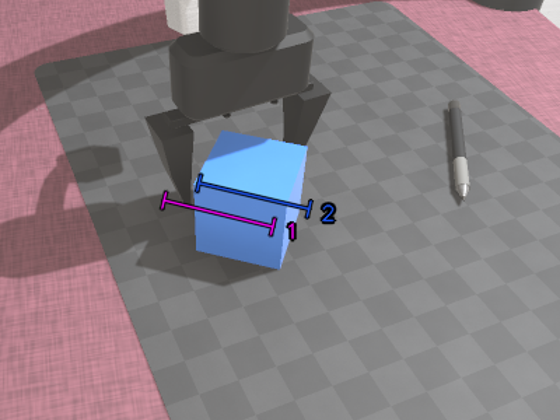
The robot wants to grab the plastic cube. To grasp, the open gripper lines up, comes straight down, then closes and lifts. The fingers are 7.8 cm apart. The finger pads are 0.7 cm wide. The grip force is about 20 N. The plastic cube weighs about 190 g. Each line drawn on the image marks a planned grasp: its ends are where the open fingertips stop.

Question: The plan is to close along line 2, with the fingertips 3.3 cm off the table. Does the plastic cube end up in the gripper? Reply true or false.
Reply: true
